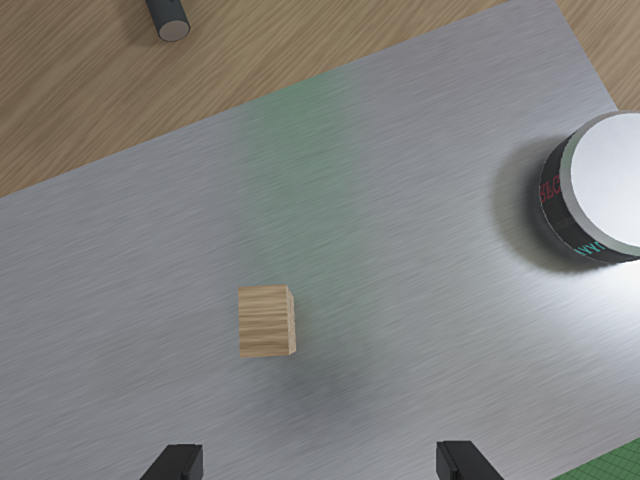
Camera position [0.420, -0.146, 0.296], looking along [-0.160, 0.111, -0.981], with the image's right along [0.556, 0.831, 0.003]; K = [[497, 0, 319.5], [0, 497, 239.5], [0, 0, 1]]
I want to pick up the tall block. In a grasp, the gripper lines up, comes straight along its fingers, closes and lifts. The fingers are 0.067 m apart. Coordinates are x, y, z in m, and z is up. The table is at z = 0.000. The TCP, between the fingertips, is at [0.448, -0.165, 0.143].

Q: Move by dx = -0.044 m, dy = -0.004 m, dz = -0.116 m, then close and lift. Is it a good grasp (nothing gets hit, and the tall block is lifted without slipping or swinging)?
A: Yes

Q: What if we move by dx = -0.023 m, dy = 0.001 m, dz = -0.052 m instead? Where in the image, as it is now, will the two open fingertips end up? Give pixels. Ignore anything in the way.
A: [205, 374] and [373, 372]
